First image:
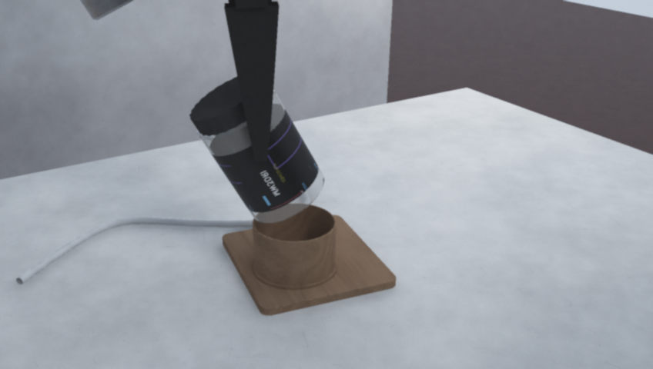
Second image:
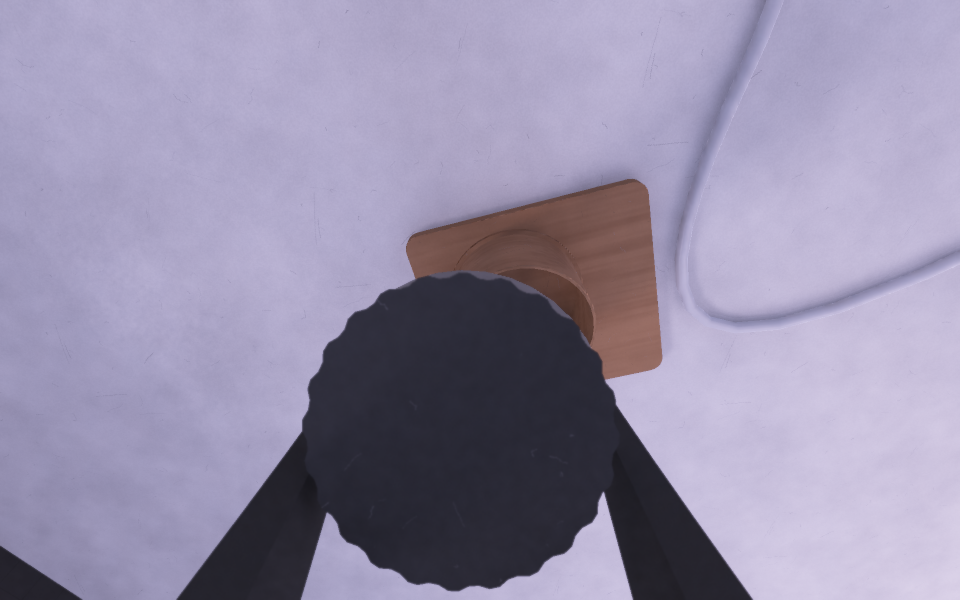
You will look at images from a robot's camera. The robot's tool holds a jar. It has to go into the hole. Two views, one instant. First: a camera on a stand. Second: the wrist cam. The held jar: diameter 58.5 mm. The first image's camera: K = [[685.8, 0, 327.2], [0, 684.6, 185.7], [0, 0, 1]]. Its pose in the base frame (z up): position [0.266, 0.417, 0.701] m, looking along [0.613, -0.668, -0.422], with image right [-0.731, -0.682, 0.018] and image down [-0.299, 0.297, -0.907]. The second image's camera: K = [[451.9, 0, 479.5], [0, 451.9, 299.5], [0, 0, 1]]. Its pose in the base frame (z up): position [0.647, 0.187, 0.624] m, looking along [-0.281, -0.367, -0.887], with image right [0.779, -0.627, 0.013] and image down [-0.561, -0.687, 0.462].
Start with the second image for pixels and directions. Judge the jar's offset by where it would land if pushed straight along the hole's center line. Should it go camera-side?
No.

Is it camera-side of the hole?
Yes.

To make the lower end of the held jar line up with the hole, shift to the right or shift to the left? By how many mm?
19.2 mm right

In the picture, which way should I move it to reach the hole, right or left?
right

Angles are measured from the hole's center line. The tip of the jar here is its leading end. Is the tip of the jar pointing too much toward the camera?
No

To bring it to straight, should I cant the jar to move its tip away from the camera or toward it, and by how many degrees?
Tip toward the camera, 28°
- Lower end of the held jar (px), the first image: (289, 197)
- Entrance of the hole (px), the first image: (294, 221)
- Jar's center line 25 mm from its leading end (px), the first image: (272, 170)
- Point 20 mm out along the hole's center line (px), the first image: (294, 198)
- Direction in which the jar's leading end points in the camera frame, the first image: [0.44, 0.76, 0.48]
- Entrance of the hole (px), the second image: (523, 332)
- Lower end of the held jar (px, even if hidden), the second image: (478, 364)
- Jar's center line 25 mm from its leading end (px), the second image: (475, 374)
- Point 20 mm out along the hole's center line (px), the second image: (528, 359)
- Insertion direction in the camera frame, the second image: [-0.01, -0.46, 0.89]
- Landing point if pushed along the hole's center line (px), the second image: (477, 322)
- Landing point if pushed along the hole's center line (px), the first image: (289, 234)

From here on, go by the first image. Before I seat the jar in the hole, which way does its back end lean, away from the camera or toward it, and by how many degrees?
Toward the camera, by 6 degrees.

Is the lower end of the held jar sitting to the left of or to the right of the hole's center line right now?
Left

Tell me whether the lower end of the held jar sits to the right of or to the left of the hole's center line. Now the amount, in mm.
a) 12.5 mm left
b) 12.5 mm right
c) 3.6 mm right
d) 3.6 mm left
d
